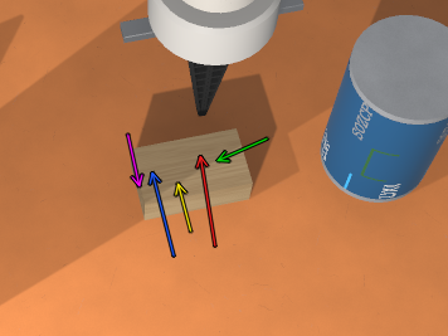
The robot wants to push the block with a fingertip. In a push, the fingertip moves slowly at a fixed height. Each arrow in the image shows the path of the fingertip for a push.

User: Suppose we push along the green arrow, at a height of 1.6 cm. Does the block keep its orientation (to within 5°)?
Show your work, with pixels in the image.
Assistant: The push goes from [267, 138] to [217, 160].
In the image, it goes mostly left.
The center of mass is at [190, 174].
The push's line passes through the center of mass.
Pushing left, through the center of mass, slides it with almost no turn.
Answer: Yes.
